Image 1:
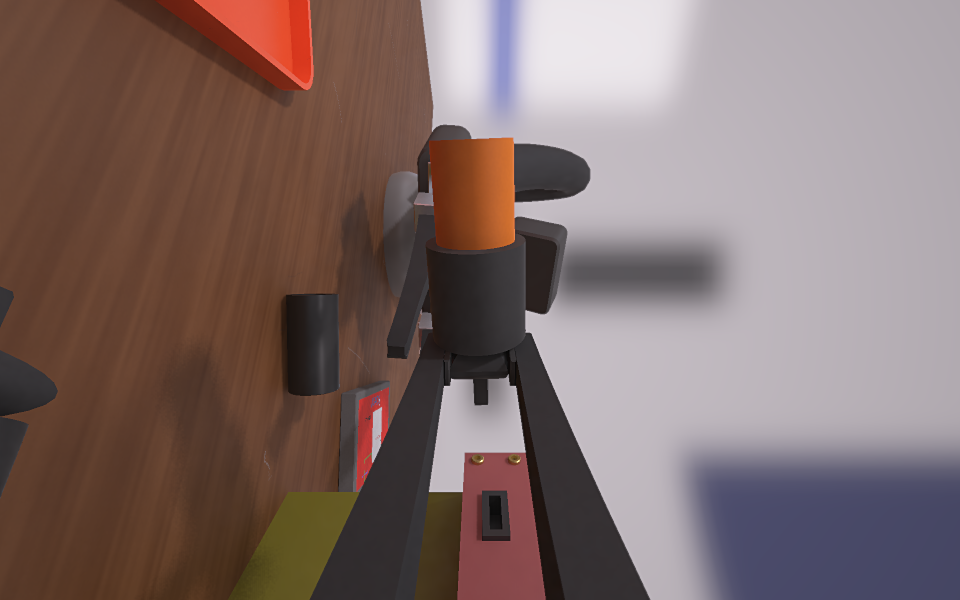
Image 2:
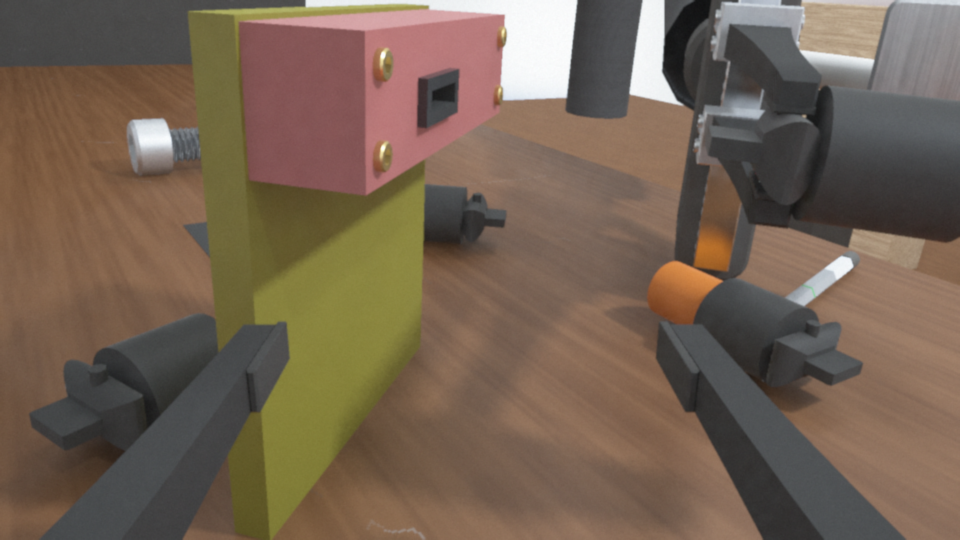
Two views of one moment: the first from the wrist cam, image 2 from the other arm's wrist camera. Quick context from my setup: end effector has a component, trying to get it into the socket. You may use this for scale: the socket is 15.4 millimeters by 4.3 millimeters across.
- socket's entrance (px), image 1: (495, 511)
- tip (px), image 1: (481, 391)
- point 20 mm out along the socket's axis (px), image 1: (496, 464)
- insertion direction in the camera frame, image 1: [0.00, 0.95, 0.32]
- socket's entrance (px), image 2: (444, 96)
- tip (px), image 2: (708, 140)
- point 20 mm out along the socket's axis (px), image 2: (541, 106)
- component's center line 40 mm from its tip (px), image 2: (928, 169)
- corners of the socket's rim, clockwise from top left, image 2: (432, 90), (455, 81), (454, 102), (431, 113)
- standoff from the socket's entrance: 52.5 mm
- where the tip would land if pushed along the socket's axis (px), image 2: (454, 114)
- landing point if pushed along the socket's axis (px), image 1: (481, 530)

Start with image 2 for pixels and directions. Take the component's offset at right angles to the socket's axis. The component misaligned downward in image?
Yes

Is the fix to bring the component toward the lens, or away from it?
Toward the lens, 8.7 mm.

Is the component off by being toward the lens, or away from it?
Away from the lens, 8.7 mm.

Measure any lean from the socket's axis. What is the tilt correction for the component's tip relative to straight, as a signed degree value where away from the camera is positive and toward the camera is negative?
+2°

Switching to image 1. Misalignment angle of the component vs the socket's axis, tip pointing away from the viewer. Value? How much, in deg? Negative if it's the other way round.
1

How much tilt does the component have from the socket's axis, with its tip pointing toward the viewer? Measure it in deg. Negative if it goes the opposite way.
-1
